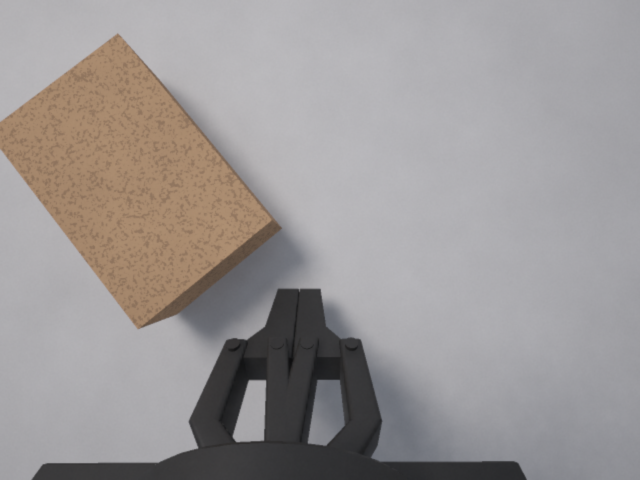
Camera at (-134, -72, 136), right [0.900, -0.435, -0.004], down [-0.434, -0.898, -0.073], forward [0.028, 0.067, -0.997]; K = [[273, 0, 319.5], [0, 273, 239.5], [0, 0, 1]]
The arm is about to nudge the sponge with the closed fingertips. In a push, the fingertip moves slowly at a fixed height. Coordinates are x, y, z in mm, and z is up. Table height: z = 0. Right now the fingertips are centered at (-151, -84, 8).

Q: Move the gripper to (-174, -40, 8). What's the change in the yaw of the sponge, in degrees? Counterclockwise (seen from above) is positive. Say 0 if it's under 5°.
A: 0
